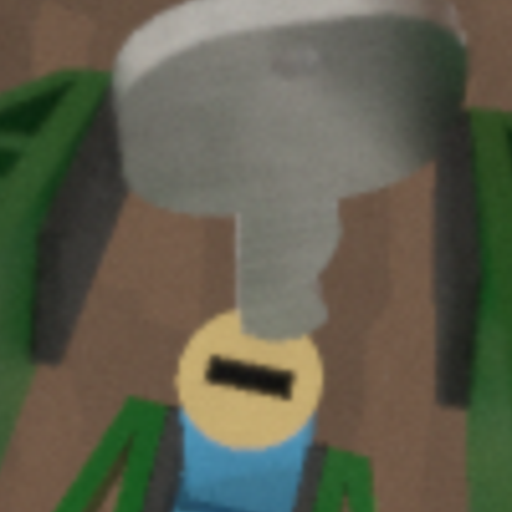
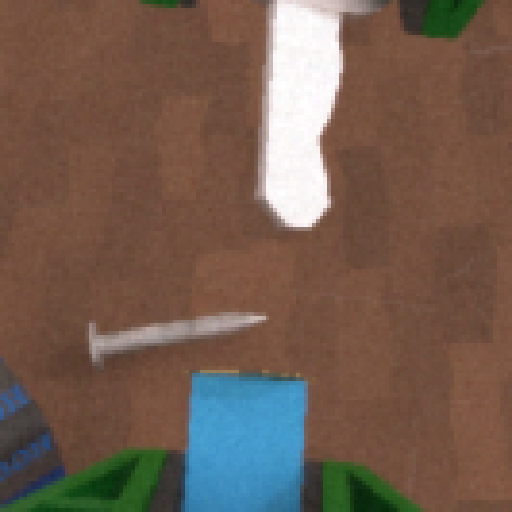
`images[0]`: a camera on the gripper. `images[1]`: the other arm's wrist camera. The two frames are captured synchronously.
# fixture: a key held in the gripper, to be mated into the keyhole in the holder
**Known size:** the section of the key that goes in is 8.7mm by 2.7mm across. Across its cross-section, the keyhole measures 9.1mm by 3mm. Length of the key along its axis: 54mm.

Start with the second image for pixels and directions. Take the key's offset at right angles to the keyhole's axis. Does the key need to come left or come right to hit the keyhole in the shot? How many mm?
Left, 4 mm

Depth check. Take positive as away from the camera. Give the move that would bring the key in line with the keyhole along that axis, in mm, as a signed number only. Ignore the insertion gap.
+2

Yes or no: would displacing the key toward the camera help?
No

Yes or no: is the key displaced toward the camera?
Yes
